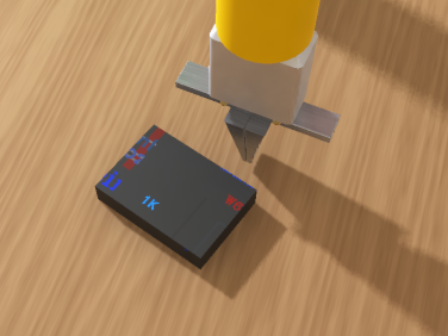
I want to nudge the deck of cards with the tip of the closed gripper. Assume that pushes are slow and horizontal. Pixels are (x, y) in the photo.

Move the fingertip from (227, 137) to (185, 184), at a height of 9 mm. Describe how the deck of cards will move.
It slides along with almost no turn.
